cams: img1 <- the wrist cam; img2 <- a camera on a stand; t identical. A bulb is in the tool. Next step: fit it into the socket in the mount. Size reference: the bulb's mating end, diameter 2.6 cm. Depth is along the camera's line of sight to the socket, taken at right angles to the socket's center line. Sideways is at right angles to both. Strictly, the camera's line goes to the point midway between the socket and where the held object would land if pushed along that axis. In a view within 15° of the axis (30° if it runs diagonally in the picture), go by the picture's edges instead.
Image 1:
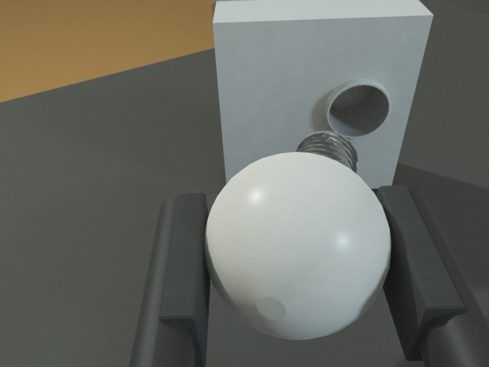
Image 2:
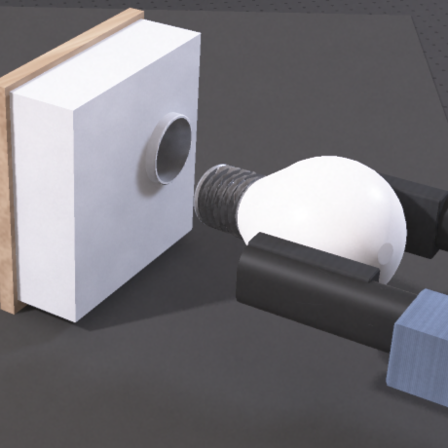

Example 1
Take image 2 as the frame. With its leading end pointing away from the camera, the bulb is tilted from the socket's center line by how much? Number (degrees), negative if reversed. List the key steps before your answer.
If it were straight, the bulb would be seen about 65° from end-on
It's seen about 45° from end-on
Its tail end leans 65 - 45 = 20° toward the camera, so its leading end points away from the camera
Final answer: 20

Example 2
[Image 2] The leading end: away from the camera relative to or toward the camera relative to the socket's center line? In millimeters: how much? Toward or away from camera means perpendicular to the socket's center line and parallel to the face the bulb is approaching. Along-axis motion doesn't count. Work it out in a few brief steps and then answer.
Image 2: leading end at (216, 194), socket at (174, 150)
Image 1: leading end at (326, 158), socket at (358, 112)
Let g be the gap along the axis, d the offset away from image 2's camera, and s the offset downward in image 2
s ≈ 12.1 mm
In image 2 it looks 21.0 mm out along the axis: 0.89 g + 0.46 d - 0.01 s = 21.0
In image 1 it looks -18.4 mm across the axis (right is positive): 0.56 d - 0.83 s = -18.4
Solving: g = 31.4 mm, d = -14.9 mm
Final answer: 14.9 mm toward

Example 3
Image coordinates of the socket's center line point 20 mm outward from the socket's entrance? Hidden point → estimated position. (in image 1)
(368, 136)

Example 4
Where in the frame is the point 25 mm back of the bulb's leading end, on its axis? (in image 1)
(315, 188)

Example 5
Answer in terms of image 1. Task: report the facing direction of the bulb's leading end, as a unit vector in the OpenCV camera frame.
[0.32, -0.49, 0.81]

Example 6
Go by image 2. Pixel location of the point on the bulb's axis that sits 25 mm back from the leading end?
(261, 210)

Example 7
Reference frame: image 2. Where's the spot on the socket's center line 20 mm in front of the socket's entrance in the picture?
(216, 162)

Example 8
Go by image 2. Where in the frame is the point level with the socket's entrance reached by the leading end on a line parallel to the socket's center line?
(149, 173)

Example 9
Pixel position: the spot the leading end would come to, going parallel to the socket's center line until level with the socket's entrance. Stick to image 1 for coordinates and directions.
(317, 118)
